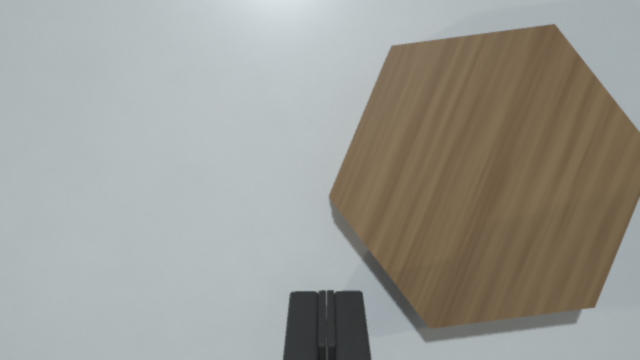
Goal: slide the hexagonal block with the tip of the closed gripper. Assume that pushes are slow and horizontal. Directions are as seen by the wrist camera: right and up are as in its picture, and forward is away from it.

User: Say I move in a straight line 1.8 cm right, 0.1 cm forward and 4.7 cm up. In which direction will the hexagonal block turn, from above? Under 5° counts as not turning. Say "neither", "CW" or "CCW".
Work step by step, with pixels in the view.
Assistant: The push goes from [326, 320] to [389, 154].
In the view, it goes mostly up.
The center of mass is at [484, 176].
The push's line passes left of the center of mass.
Pushing up, left of the center of mass, turns it clockwise.
Answer: CW

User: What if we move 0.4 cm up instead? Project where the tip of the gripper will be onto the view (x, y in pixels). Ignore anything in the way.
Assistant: [326, 305]
